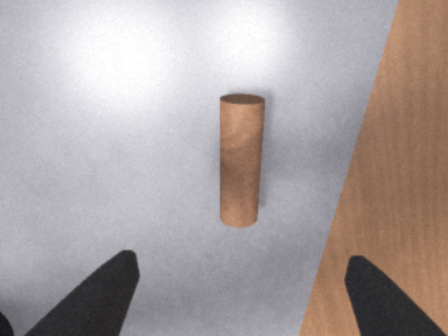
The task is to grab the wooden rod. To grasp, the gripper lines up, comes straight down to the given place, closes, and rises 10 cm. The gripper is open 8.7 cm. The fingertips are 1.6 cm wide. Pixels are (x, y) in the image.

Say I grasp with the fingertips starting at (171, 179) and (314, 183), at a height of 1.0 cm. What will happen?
It's held firmly, and lifts cleanly.
